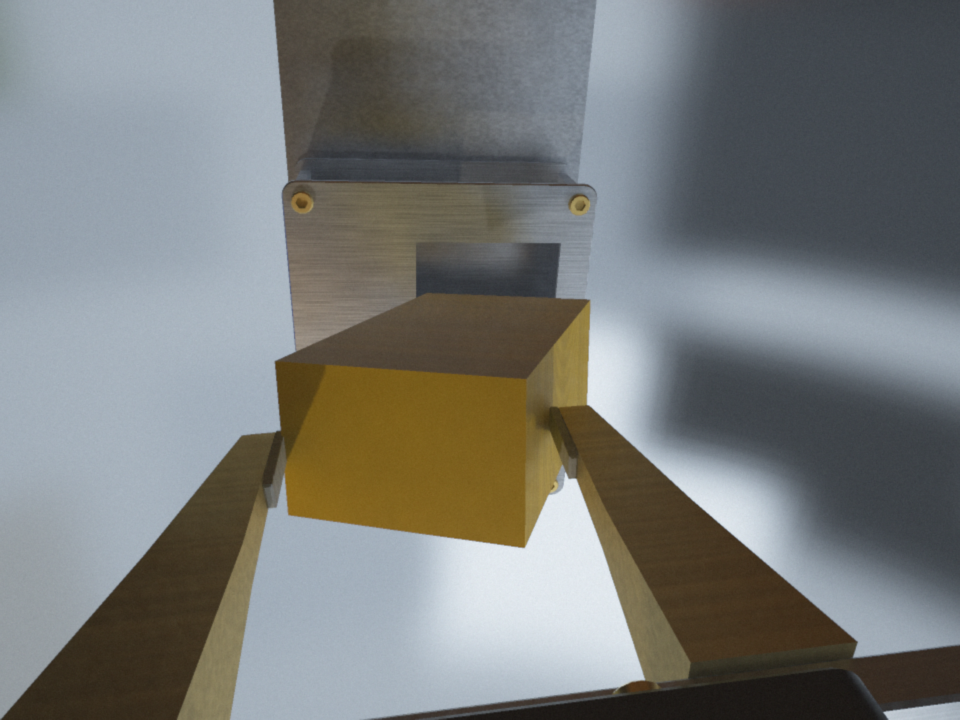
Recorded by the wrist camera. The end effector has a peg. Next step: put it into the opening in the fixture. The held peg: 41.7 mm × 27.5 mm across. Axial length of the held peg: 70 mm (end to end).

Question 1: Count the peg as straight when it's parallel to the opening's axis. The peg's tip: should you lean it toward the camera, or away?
toward
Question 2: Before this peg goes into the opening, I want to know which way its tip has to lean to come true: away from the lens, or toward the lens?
Toward the lens
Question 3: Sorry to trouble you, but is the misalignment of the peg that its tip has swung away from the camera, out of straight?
Yes
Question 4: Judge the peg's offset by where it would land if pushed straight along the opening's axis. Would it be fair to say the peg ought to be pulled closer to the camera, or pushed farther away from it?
pulled
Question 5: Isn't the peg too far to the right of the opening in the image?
No
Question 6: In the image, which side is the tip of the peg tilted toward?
Right
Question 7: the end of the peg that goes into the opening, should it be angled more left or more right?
left
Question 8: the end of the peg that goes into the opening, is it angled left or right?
right
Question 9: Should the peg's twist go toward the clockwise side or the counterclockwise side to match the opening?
clockwise
